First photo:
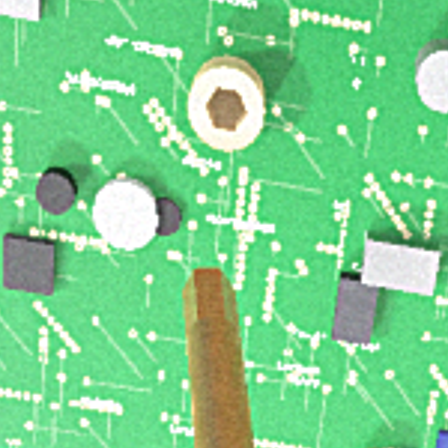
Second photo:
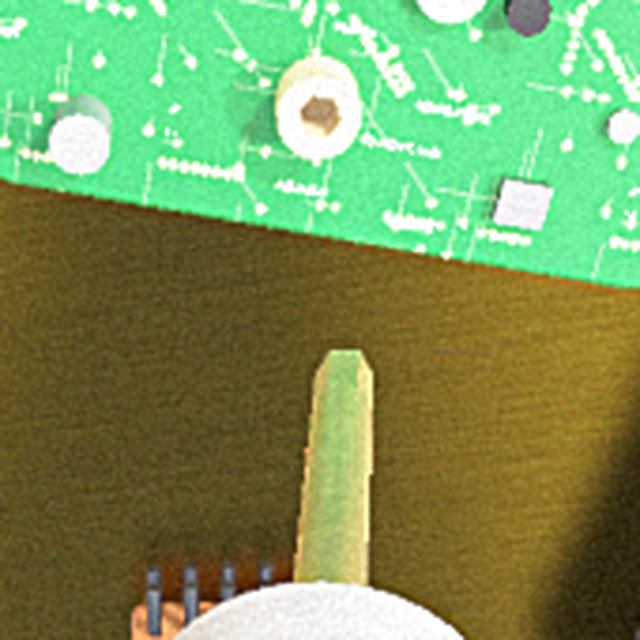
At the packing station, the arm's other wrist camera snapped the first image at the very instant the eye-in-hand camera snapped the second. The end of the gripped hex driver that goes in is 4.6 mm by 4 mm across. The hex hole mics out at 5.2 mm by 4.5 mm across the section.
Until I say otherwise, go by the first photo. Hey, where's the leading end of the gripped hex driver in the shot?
[208, 288]

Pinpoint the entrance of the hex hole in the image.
[226, 109]

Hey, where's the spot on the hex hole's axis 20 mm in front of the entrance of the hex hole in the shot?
[218, 153]

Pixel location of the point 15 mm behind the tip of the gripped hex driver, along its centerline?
[217, 371]

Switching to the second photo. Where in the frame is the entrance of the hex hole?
[319, 117]

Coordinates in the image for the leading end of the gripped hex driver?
[344, 373]

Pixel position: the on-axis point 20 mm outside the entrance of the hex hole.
[329, 183]

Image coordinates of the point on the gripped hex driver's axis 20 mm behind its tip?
[338, 459]

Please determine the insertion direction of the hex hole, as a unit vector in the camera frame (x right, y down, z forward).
[0.00, -0.59, 0.81]

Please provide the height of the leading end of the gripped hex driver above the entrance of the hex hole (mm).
64.0

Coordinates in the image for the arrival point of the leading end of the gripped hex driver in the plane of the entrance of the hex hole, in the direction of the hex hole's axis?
[308, 113]

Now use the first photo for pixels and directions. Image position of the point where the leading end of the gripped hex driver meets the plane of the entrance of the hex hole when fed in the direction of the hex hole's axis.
[236, 113]

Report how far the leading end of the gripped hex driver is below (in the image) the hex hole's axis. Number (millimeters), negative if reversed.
0.4

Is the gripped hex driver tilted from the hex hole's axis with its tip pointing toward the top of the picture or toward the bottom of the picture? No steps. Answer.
Up

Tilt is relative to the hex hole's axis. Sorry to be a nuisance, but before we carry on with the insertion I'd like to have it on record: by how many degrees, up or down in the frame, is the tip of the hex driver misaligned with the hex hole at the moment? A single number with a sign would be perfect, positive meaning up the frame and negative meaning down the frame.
+7.3°

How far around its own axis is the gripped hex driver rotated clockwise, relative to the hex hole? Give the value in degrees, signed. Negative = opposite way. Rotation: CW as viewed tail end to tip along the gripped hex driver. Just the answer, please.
-10.6
